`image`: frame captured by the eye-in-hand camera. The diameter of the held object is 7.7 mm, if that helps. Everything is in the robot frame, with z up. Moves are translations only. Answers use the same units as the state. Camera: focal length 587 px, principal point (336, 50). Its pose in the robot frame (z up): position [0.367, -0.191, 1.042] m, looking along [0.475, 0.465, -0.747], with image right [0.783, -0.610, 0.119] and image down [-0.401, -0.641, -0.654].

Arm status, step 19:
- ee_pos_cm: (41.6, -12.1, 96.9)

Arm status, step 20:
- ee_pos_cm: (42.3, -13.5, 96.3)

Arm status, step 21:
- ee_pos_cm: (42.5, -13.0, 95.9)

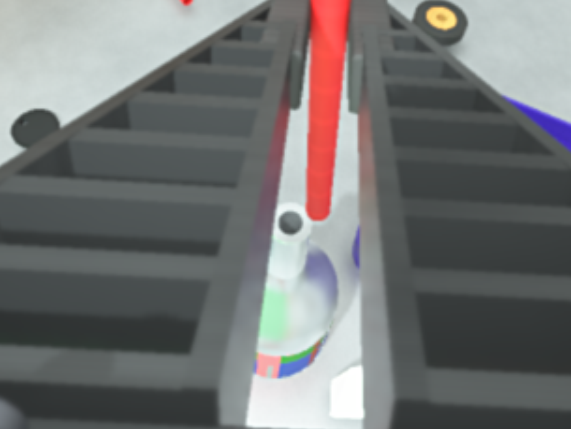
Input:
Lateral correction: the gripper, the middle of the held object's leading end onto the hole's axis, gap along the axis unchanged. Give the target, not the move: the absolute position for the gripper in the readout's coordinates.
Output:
(42.1, -12.3, 95.9)
